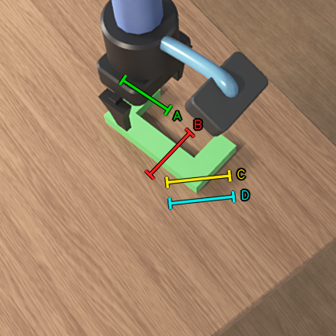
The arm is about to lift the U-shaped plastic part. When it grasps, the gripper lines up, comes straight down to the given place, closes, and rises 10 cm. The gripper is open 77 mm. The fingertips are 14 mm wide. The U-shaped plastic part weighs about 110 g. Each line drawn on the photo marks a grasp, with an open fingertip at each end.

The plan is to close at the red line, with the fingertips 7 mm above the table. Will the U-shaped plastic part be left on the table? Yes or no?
No
